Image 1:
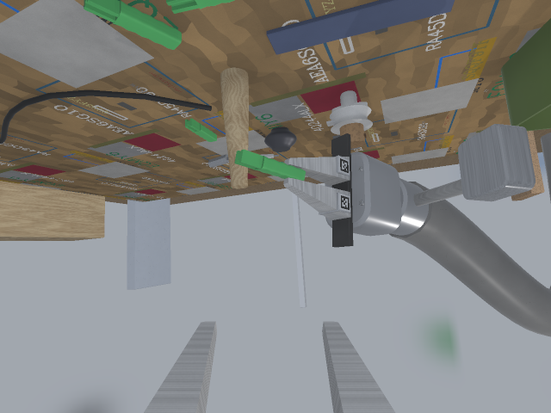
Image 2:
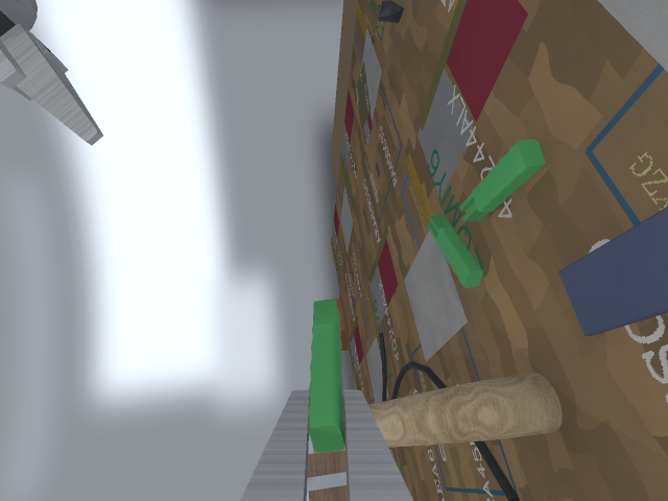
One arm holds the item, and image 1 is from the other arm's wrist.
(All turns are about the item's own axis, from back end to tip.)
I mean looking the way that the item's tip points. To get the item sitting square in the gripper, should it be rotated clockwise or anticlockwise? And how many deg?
11.0° clockwise
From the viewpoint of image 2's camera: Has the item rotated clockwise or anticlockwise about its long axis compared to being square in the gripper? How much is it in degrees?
11.0° anticlockwise
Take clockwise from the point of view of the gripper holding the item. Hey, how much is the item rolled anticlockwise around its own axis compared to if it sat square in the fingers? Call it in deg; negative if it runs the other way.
+11.0
